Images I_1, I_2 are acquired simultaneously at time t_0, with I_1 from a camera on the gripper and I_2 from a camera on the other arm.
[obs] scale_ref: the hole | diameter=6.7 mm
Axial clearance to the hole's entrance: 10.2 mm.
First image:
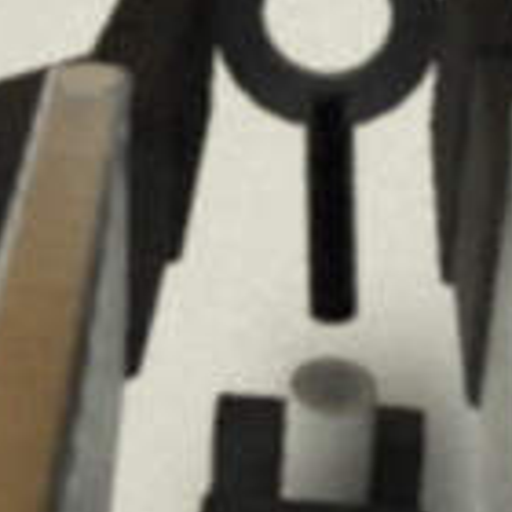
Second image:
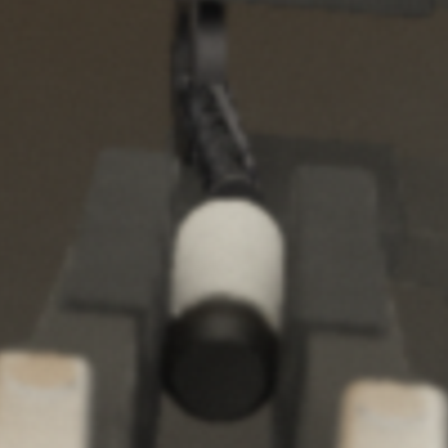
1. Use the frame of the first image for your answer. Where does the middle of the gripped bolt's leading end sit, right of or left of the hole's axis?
Left

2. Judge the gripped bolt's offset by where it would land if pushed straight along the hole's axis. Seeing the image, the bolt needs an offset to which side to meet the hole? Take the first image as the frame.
The right

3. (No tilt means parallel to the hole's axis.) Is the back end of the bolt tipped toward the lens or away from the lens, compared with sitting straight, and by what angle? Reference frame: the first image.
Away from the lens, 10°

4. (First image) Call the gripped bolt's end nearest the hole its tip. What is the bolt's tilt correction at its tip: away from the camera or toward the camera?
The tip needs 10° away from the camera.

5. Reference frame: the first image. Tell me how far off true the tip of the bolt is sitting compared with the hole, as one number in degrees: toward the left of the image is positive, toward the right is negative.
-5°

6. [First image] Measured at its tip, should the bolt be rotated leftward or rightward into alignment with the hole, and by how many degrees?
Leftward, 5°
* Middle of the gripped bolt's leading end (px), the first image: [333, 314]
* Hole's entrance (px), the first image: [333, 385]
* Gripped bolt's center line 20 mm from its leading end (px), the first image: [329, 149]
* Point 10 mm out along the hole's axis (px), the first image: [338, 315]
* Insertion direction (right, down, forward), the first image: [-0.05, 0.92, 0.38]
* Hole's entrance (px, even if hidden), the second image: [229, 248]
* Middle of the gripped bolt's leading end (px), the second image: [234, 201]
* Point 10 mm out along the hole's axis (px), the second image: [233, 208]
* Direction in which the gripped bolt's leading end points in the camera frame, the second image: [0.13, 0.44, -0.89]
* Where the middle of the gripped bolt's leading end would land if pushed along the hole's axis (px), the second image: [231, 242]
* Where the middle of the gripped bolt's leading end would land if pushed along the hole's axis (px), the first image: [327, 386]

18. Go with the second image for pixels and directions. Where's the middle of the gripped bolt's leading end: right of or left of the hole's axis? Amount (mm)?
0.1 mm right
